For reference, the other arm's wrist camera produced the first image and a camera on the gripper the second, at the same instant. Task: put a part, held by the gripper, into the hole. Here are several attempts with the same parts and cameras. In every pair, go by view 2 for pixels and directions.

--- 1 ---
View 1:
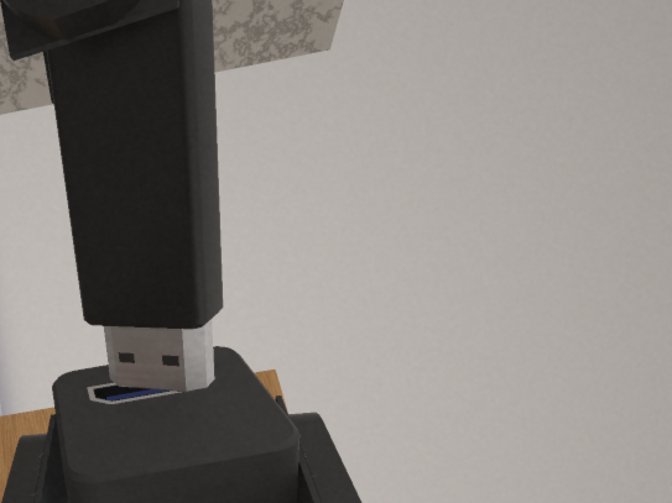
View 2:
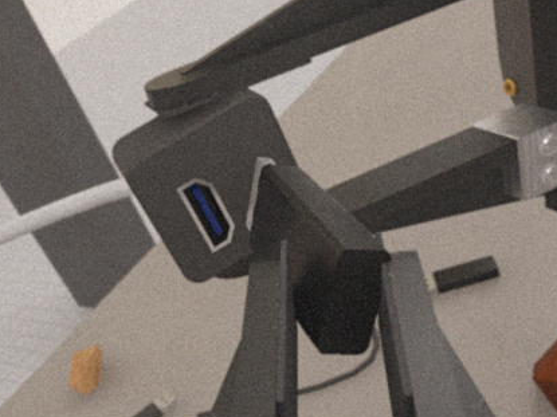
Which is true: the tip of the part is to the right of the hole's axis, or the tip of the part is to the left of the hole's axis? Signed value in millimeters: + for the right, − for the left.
9.2

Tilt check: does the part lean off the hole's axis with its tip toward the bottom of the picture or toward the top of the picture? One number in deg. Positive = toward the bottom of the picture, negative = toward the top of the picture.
-1
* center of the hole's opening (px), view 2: [209, 213]

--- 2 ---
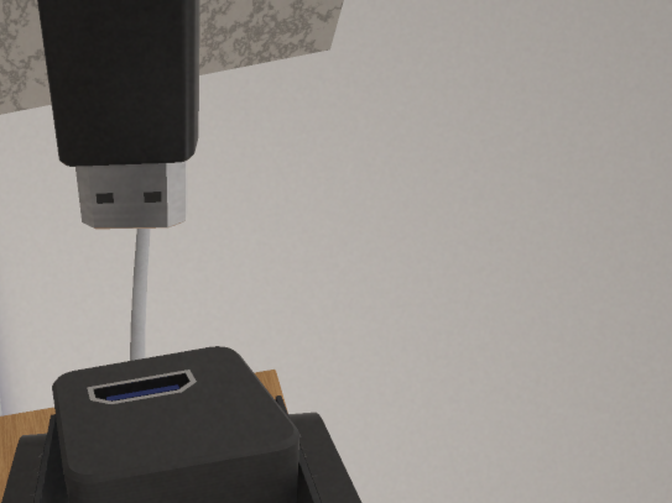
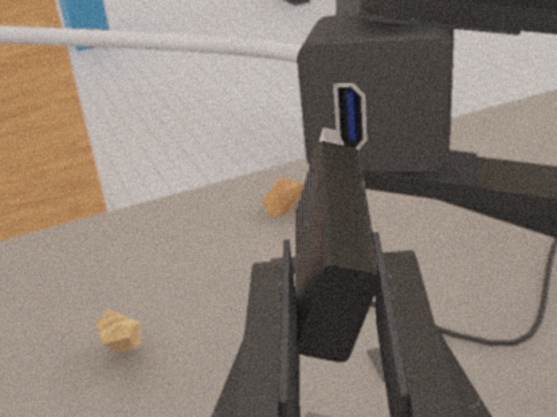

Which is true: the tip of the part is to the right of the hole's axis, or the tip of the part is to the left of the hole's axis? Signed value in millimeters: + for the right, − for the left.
-2.0

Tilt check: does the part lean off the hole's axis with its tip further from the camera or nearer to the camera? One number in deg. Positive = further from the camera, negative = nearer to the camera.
4
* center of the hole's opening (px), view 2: [350, 118]

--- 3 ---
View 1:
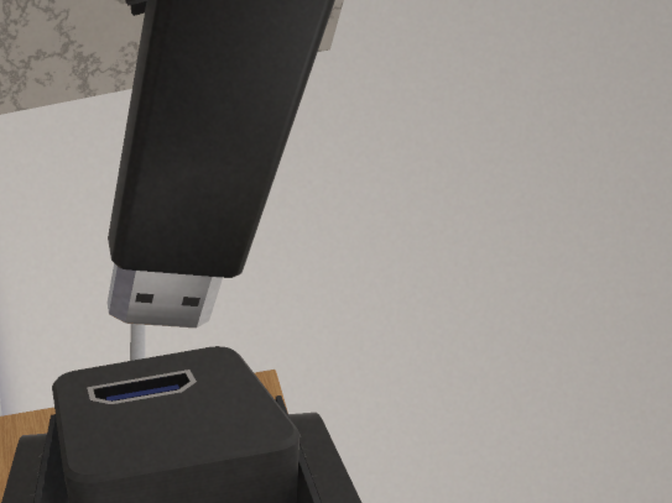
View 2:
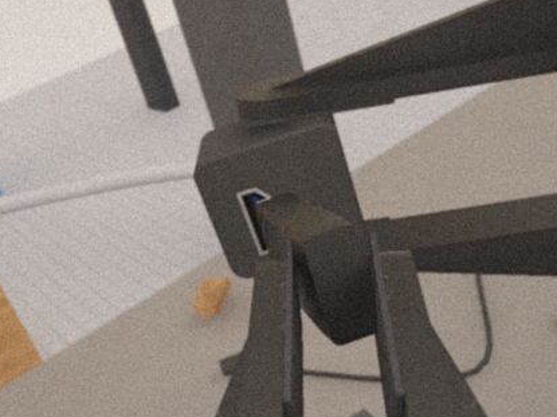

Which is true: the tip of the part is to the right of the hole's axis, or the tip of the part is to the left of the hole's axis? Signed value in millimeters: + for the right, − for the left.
2.9

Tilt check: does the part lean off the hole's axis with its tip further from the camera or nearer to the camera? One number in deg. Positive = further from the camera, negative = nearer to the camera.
18
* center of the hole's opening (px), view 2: [262, 220]

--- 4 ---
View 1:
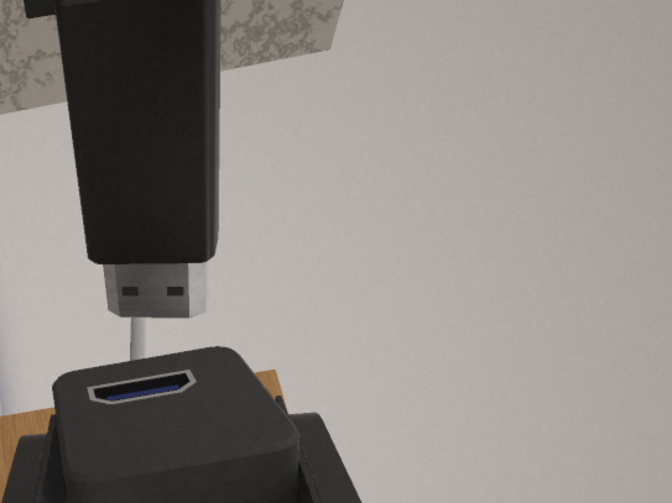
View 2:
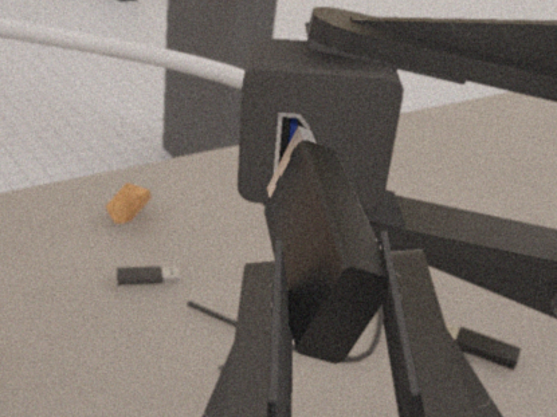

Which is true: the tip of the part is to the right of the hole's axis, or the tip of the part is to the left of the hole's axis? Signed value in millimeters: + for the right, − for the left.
0.2

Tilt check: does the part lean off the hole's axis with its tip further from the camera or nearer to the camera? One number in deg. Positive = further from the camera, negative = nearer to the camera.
-1
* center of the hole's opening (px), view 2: [291, 150]

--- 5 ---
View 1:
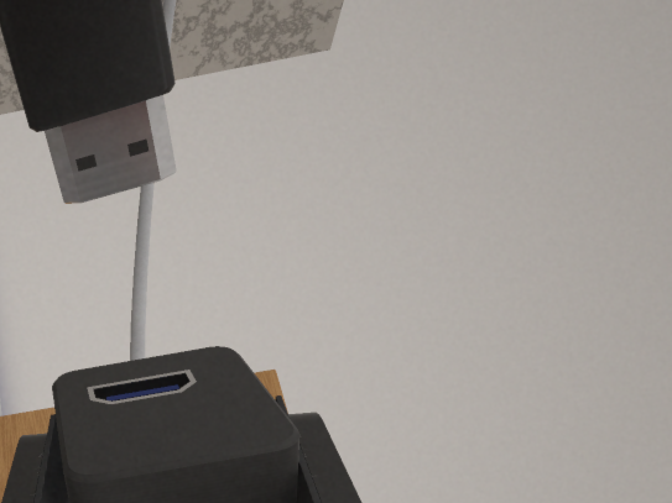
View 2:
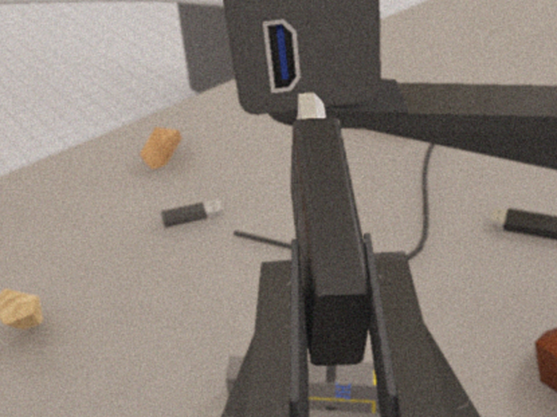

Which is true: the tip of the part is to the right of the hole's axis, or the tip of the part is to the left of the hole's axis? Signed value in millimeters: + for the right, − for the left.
4.2

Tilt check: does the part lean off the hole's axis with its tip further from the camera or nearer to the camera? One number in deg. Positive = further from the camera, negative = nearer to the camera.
-7
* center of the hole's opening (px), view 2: [282, 56]

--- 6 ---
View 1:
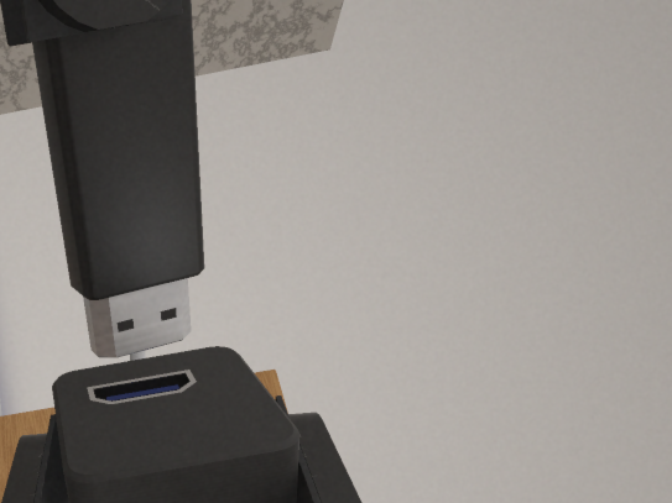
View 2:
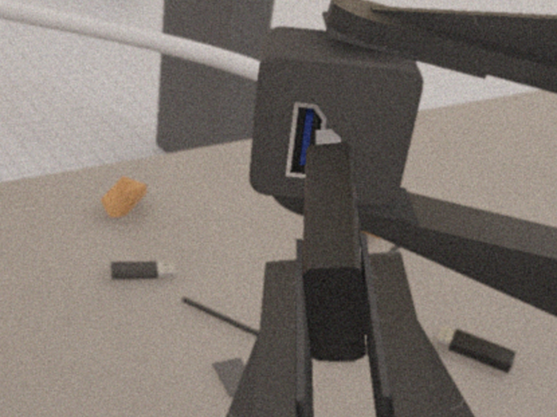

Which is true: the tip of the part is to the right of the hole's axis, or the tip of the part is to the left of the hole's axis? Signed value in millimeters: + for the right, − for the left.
4.6
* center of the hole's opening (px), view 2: [306, 141]
